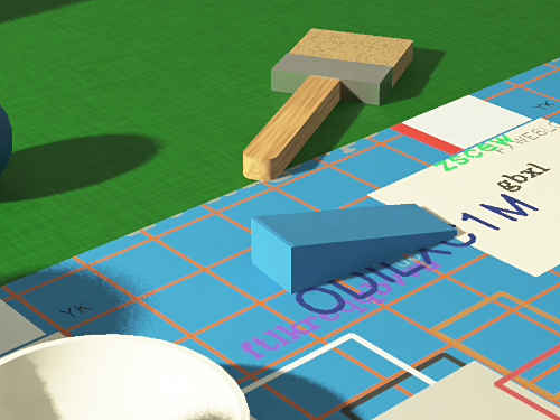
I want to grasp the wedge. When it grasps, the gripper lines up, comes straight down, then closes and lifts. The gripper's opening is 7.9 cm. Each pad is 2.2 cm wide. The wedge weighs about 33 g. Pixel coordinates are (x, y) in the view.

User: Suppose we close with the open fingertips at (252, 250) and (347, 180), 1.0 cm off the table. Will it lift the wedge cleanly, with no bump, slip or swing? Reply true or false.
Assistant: false
